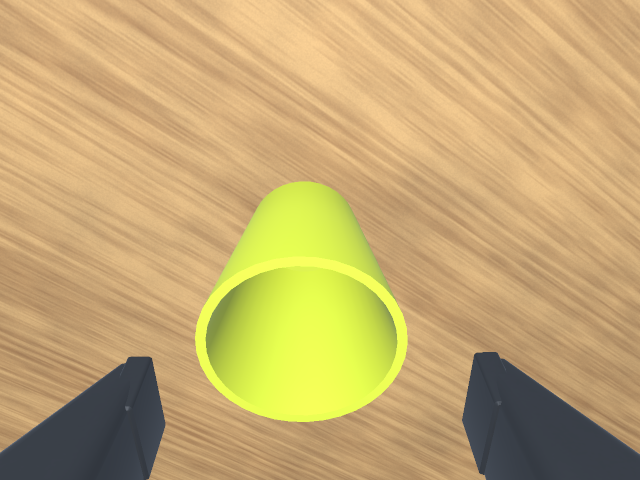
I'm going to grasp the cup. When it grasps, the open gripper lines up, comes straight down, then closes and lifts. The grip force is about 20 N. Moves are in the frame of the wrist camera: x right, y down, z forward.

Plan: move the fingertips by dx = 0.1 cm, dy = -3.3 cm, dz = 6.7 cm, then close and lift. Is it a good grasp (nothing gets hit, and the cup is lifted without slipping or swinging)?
No.

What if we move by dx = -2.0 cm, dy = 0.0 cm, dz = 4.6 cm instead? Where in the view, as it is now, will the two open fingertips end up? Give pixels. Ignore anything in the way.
(143, 347) and (361, 344)

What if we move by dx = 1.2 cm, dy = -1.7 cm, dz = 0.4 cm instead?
(219, 309) and (514, 305)

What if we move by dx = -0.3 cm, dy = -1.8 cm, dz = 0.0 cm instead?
(147, 307) and (454, 304)

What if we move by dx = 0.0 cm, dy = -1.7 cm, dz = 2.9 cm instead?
(192, 296) and (437, 293)

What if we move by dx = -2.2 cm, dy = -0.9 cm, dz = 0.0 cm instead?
(58, 348) and (366, 344)

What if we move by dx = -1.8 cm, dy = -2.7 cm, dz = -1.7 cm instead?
(32, 274) and (394, 270)

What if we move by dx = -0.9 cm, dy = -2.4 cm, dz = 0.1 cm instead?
(122, 279) and (426, 275)
